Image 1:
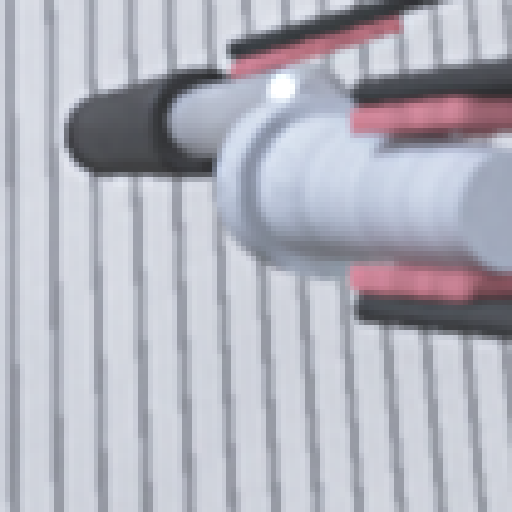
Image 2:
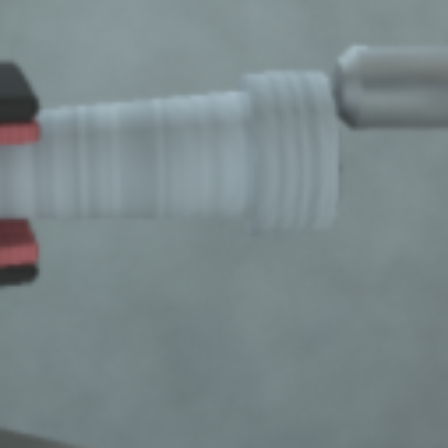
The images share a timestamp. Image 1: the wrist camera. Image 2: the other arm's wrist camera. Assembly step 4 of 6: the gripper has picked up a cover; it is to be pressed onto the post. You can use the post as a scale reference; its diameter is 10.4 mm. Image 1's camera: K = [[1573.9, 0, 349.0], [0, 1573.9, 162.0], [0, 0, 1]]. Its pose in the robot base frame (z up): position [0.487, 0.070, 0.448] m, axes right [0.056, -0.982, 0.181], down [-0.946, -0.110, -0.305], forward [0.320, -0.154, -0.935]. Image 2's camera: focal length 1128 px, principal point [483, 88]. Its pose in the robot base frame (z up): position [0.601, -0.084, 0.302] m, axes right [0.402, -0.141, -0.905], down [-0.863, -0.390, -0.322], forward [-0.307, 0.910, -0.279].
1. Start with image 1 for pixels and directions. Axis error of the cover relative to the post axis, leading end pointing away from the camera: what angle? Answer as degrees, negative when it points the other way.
-1
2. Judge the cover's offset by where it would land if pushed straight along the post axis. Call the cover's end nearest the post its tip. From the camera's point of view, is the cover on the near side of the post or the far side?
The near side.
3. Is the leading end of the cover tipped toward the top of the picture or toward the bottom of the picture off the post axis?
up
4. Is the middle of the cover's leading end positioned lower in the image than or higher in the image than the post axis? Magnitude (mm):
lower, 8.7 mm
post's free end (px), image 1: [314, 107]
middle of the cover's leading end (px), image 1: [299, 184]
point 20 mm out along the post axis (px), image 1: [371, 99]
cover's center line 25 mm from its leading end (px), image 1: [374, 193]
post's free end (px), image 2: [338, 88]
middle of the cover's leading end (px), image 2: [324, 149]
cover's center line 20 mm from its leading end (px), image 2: [162, 158]
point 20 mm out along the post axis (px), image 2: [171, 88]
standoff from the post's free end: 0.8 mm
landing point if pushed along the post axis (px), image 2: [331, 149]
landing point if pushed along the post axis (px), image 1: [297, 184]
